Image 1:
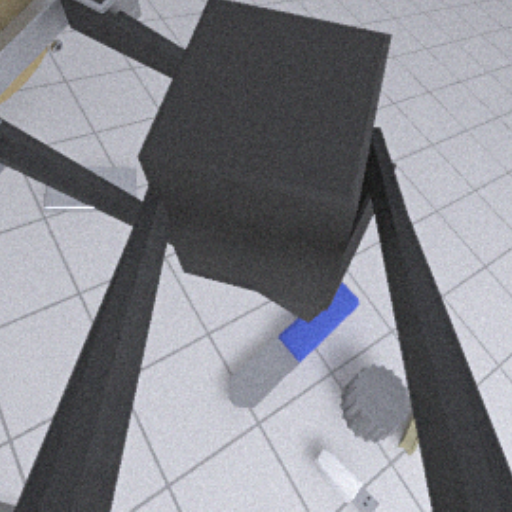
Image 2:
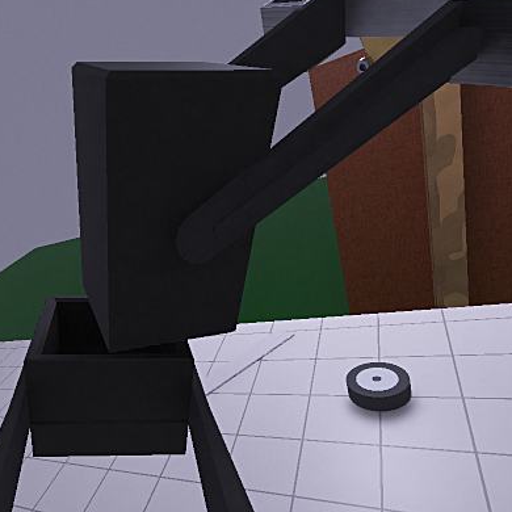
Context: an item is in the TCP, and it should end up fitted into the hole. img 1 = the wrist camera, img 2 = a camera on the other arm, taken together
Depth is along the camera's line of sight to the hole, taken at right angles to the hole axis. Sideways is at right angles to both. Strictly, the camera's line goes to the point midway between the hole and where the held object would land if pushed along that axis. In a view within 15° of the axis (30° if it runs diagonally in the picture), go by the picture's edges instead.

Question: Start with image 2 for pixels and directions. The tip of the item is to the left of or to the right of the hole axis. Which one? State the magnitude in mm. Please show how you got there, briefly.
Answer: Tip at (152, 309), hole at (109, 322)
Gap along the axis ≈ 4.2 mm
Pushed straight in, it lands at (152, 322)
Its miss has a component of 42.5 px to the right
Scale that way ≈ 3.41 px/mm
Offset = 42.5 / 3.41 = 12.5 mm
Answer: Right, 12.5 mm
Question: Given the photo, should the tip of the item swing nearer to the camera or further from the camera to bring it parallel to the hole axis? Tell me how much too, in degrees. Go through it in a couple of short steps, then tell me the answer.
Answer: If it were straight, the item would be seen about 66° from end-on
It's seen about 57° from end-on
Its rear end leans 66 - 57 = 9° nearer to the camera, so its tip points further from the camera
Answer: Nearer, 9°
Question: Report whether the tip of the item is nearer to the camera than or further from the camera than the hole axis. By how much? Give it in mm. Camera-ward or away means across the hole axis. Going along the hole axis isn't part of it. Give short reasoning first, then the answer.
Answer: Image 2: tip at (152, 309), hole at (109, 322)
Image 1: tip at (273, 223), hole at (296, 188)
Let g be the gap along the axis, d the offset away from image 2's camera, and s the offset to the right in image 2
s ≈ 12.4 mm
In image 2 it looks 3.6 mm out along the axis: 0.9 g + 0.43 d - 0.02 s = 3.6
In image 1 it looks -1.2 mm across the axis (right is positive): 0.99 d - 0.12 s = -1.2
Solving: g = 4.1 mm, d = 0.3 mm
Answer: Further, 0.3 mm
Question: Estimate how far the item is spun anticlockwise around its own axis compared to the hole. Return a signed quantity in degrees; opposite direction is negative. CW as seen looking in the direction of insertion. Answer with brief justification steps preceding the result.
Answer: Across its tip, its midline runs from (98, 317) to (203, 302)
Matched to the hole, that would run from (97, 310) to (207, 309)
So it's rolled about 14° anticlockwise
Answer: 14
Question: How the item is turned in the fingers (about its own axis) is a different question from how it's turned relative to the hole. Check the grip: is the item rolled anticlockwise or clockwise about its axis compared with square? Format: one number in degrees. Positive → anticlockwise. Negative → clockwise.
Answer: -15
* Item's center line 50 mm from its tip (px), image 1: (274, 120)
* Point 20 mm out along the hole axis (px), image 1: (309, 160)
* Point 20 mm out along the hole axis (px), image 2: (109, 256)
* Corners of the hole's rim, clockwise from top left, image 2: (56, 299), (162, 299), (178, 351), (40, 352)
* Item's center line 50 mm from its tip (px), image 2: (163, 122)
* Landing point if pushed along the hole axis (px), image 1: (271, 228)
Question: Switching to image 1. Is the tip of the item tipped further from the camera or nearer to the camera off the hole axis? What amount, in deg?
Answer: Nearer, 1°
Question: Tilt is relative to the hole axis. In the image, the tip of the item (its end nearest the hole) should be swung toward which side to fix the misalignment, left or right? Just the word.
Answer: left
